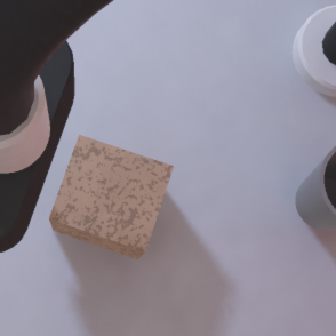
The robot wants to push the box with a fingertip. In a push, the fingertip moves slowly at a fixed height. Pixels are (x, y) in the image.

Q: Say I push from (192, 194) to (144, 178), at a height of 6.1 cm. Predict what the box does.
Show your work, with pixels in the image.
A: In the image, it goes mostly left.
The center of mass is at (109, 200). Projected to the push's height, it's at (110, 196).
The push's line passes above the center of mass.
Pushing left, above the center of mass, turns it counterclockwise.
Answer: It slides, and turns counterclockwise by about 15° (seen from above).
